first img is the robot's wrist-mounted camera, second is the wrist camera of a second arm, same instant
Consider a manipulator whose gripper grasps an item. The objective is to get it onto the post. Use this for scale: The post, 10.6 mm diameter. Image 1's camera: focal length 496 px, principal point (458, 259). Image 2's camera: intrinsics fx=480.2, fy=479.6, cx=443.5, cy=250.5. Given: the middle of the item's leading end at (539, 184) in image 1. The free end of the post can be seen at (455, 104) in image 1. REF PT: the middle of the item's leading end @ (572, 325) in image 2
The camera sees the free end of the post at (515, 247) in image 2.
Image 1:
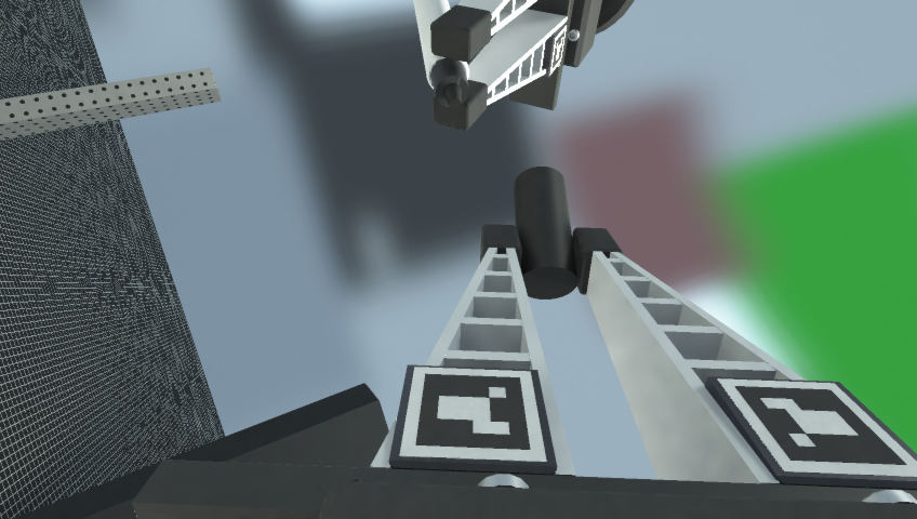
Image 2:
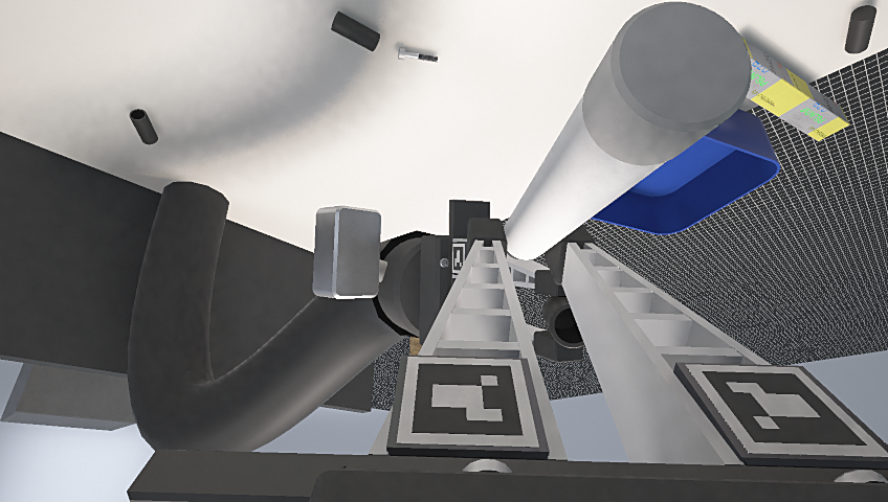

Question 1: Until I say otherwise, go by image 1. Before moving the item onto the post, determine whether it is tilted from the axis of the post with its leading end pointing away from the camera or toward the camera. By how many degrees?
toward, 4.2 degrees

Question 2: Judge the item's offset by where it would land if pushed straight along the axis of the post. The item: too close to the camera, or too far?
Too far

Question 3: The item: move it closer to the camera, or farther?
Closer

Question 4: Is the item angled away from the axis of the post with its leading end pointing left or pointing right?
right

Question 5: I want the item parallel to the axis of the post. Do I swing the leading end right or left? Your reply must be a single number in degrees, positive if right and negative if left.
-11.0

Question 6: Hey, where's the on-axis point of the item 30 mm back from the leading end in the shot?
(546, 268)

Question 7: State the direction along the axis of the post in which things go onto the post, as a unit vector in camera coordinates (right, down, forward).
[-0.13, -0.72, 0.69]

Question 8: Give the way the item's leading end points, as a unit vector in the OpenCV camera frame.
[0.03, -0.80, 0.59]

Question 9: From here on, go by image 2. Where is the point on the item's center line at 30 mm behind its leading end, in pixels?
(562, 313)

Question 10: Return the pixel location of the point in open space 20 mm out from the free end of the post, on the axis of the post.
(507, 256)

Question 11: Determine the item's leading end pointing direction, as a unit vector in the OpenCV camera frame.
[-0.13, 0.00, -0.99]

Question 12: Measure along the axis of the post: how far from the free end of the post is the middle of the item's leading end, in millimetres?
12 mm

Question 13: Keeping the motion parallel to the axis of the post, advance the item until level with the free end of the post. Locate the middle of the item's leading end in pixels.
(583, 325)

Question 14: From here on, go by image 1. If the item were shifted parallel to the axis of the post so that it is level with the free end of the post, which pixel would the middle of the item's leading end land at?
(529, 160)

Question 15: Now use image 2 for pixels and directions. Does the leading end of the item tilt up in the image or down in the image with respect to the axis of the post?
down

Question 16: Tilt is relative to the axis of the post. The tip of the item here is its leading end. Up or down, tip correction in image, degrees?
Up 8.9°

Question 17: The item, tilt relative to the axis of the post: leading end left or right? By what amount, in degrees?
left, 7.7 degrees

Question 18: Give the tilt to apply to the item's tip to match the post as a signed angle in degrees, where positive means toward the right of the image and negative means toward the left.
+7.7°
